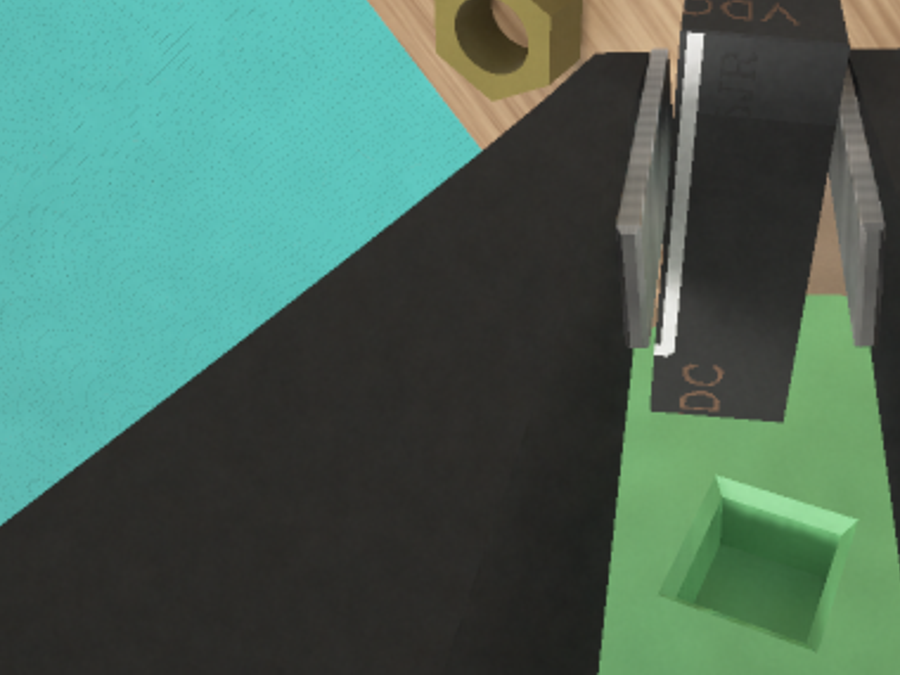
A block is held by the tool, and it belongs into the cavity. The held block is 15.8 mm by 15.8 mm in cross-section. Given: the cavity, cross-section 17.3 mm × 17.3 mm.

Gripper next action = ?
Tilt the block's rear end 4 degrees left, pivoting on its leading end. Roll it 19 degrees clockwise, as seen from its rear end. Move the block 7.0 mm right and 6.4 mm toward the camera. Then guide it straight in.

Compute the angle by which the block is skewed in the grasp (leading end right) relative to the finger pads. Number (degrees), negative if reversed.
-7
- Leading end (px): [717, 371]
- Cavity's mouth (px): [762, 556]
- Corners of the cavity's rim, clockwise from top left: [722, 488], [842, 526], [807, 634], [676, 588]
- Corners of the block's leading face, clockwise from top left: [659, 323], [779, 333], [783, 424], [649, 413]
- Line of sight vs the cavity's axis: 38 degrees
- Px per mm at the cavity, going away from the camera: 6.5
